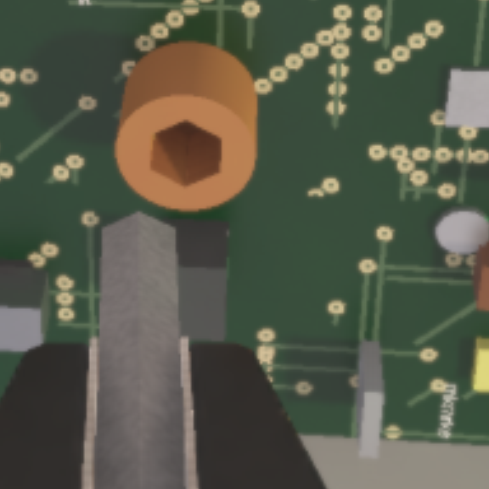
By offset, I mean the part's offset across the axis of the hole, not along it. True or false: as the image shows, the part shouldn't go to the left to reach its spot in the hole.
True

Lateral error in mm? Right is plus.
-3.5 mm

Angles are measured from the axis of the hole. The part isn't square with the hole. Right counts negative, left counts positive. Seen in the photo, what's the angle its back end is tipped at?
-5°

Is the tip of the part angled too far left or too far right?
Too far left

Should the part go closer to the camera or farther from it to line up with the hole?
Farther

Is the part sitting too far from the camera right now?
No

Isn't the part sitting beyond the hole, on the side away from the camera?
No
